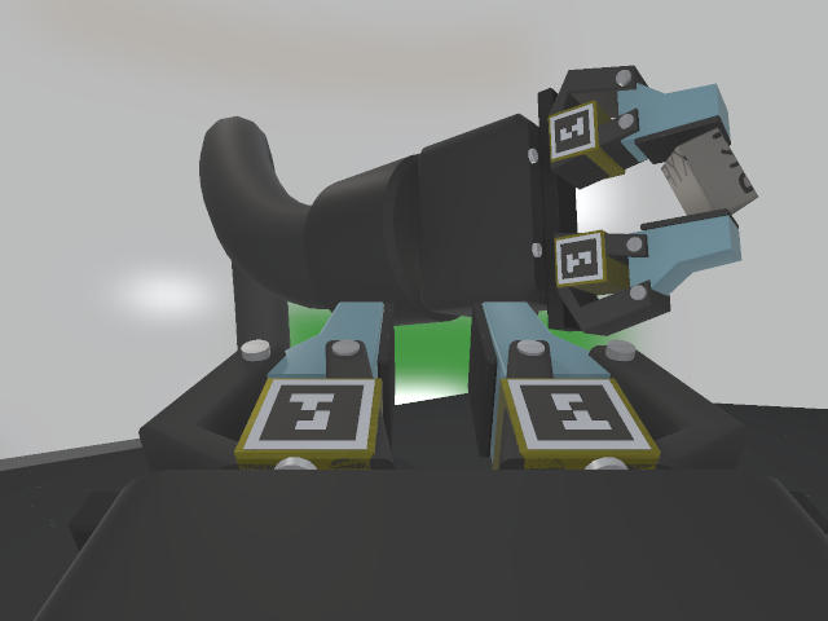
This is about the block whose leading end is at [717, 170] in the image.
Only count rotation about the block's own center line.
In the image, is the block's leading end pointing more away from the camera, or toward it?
Toward

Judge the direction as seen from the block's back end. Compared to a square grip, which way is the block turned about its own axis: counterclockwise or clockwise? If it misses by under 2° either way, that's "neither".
Clockwise

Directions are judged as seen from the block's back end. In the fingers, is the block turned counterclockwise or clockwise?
Clockwise
